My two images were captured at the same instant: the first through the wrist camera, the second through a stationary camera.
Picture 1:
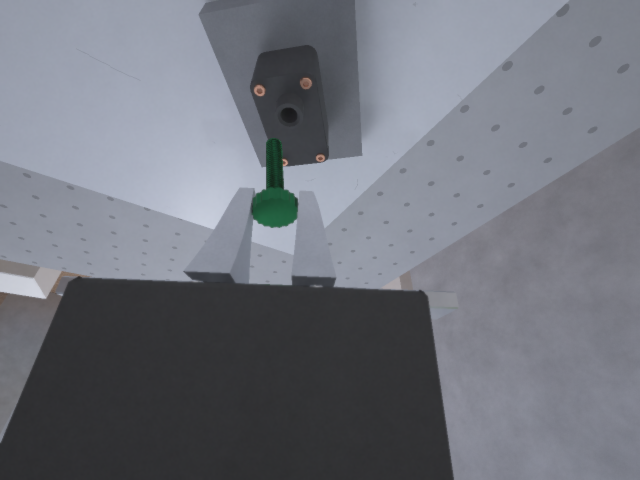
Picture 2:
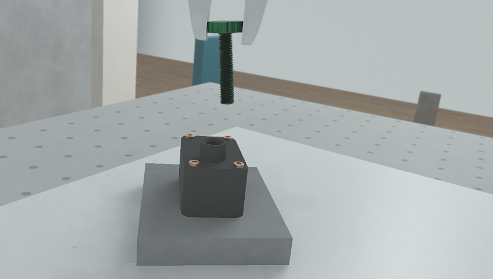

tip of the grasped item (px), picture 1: (273, 144)
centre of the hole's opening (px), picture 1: (288, 116)
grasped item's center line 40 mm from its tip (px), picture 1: (275, 206)
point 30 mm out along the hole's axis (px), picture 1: (284, 154)
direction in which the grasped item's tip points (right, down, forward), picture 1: [-0.10, -0.82, 0.56]
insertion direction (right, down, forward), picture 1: [0.01, -0.82, 0.57]
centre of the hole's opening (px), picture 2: (213, 141)
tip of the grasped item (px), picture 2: (227, 103)
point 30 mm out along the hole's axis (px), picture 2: (218, 89)
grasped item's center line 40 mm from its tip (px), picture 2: (225, 28)
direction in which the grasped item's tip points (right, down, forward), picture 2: [0.02, 0.96, 0.29]
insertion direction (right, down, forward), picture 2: [-0.10, 0.95, 0.29]
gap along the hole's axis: 0.0231 m
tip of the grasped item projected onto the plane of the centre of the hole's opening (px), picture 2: (223, 142)
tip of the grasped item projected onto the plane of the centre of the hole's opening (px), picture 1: (278, 116)
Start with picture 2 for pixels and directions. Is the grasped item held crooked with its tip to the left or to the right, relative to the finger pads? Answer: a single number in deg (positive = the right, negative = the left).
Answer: +6.9
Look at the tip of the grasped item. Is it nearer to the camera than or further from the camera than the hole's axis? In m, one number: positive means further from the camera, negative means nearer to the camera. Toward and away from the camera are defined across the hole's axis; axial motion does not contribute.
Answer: -0.0003
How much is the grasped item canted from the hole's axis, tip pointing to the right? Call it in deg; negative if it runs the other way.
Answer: +6.6
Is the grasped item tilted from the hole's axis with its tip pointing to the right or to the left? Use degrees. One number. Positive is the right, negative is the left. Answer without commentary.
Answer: +6.6
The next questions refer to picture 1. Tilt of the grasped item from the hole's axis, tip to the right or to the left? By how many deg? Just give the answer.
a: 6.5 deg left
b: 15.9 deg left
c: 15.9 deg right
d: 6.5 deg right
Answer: a
